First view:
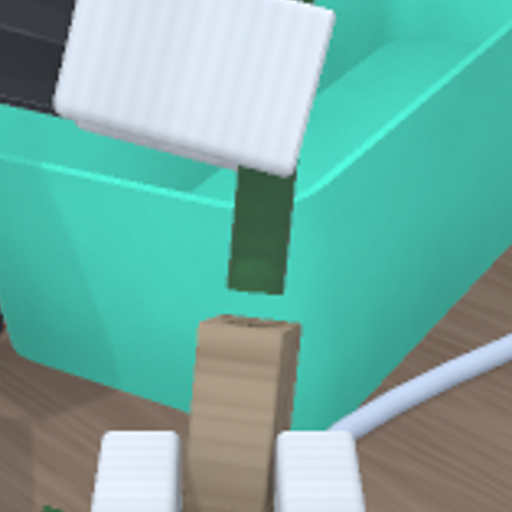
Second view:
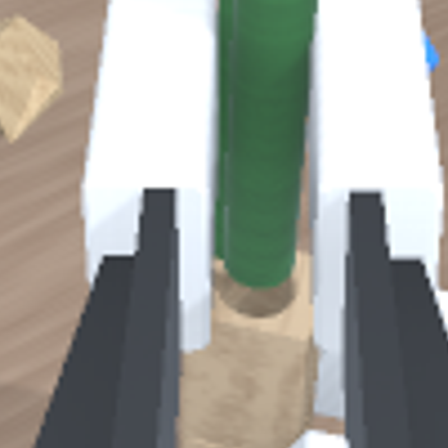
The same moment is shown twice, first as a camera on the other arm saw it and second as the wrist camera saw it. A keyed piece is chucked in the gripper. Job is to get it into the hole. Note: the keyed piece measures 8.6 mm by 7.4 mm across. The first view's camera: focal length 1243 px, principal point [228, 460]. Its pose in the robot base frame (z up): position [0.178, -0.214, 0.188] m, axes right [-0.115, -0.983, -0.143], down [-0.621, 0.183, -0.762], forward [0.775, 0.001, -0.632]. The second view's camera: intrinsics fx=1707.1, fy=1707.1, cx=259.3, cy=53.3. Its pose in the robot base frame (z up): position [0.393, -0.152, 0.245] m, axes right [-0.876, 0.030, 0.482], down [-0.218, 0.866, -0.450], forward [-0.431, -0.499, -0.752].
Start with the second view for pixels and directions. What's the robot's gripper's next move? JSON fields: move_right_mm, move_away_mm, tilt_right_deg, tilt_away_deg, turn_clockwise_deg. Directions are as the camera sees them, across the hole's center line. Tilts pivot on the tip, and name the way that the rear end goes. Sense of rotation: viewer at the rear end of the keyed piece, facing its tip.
{"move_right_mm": 0.0, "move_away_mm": 0.0, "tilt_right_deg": 0, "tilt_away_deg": 0, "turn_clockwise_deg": 0}
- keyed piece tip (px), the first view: [255, 290]
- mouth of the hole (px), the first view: [251, 323]
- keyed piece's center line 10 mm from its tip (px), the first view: [263, 211]
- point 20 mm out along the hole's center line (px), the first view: [267, 163]
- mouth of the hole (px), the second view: [257, 285]
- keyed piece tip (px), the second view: [259, 260]
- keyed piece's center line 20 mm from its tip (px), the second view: [267, 125]
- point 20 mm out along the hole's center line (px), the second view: [266, 155]
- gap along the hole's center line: 4 mm
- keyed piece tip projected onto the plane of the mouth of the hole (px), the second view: [257, 285]
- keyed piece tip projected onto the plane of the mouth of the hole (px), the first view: [252, 323]
